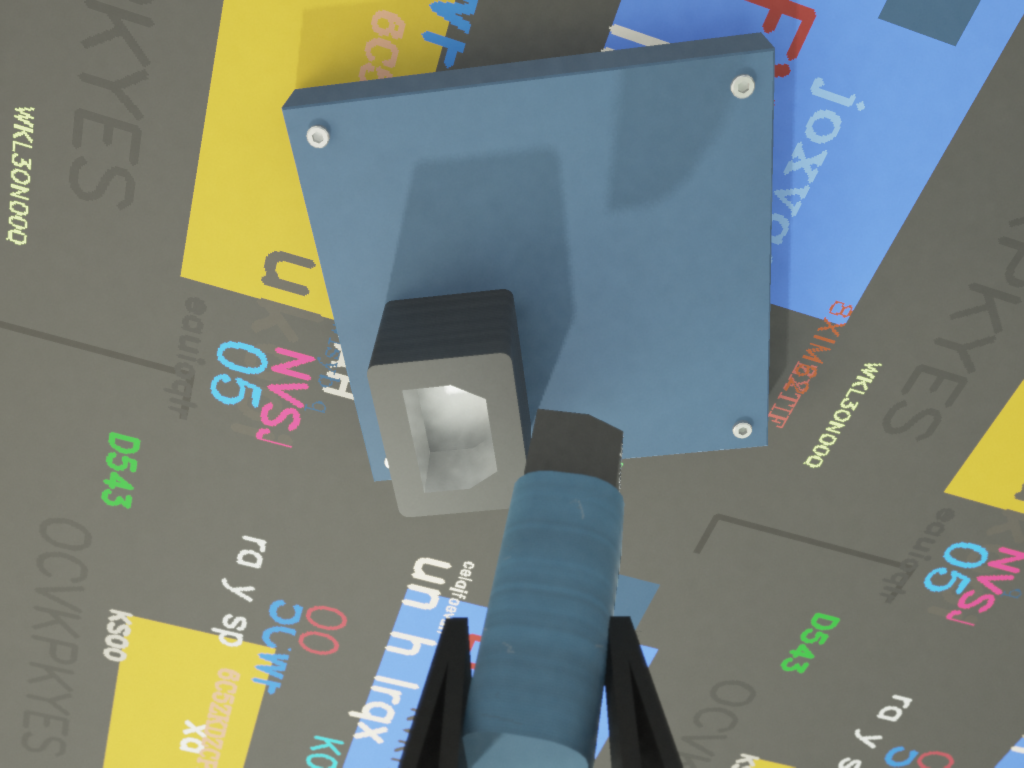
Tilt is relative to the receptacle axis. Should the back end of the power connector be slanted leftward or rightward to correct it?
It should be slanted rightward.

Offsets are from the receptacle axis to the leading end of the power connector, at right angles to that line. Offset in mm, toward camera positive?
7.2 mm

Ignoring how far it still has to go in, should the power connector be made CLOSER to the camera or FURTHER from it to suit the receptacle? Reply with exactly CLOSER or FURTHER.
FURTHER

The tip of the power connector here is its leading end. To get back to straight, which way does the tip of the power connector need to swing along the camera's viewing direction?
Away from the camera

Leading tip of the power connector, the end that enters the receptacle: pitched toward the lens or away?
Toward the lens

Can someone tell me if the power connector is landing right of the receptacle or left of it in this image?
It's landing right of it.

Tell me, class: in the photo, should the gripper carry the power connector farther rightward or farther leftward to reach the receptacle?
It should carry it farther leftward.

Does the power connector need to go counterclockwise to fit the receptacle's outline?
Yes

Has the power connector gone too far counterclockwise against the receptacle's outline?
No

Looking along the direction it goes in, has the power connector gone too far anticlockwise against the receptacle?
No
